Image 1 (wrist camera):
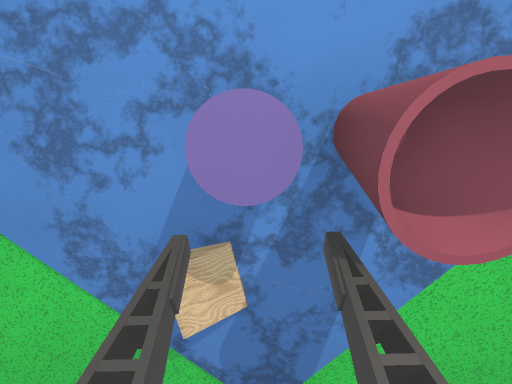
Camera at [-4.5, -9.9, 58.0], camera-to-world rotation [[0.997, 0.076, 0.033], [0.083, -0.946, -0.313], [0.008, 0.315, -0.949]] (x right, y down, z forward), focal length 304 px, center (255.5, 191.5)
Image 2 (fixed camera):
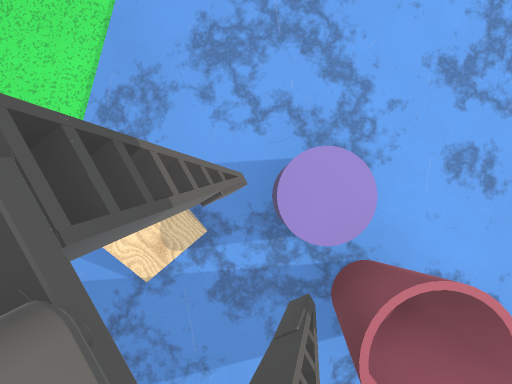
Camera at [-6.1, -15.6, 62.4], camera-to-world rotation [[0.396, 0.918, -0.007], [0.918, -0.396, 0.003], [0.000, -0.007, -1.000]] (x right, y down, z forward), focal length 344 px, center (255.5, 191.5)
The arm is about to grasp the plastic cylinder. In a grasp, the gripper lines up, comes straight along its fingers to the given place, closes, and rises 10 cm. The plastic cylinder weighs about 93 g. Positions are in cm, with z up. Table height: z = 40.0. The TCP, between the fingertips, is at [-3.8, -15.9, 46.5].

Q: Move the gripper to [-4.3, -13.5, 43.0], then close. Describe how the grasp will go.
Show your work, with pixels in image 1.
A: Open fingertips: [194, 167] and [307, 165]
Their height above the table: 3.0 cm
Way in: clear.
The fingers overlap it by 2.5 cm from their tips.
Width at the pads: 4.7 cm
Once gripped, the pads press on it about 20° from head-on.
Weight: about 93 g
Center of mass: [245, 141]
The pads can hold that.
Answer: It's held firmly, and lifts cleanly.

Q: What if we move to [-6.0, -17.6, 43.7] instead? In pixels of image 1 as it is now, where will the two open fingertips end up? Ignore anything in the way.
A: [158, 244] and [266, 241]

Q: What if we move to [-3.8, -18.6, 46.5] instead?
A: [188, 297] and [314, 294]

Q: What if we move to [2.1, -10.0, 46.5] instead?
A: [352, 110] and [506, 106]

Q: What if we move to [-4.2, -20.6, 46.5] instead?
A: [179, 331] and [300, 329]
